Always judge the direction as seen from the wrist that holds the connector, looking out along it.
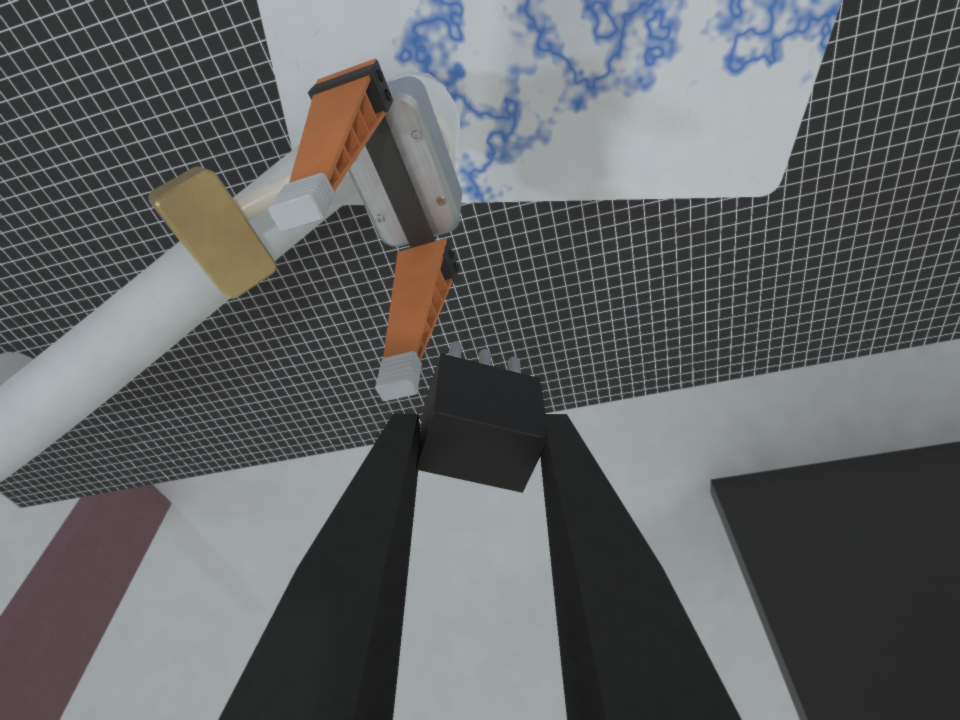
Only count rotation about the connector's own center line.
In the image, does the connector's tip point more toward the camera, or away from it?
Away
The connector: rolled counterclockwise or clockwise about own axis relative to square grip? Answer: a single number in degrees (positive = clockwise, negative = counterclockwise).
16.8
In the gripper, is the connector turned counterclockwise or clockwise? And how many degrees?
16.8° clockwise
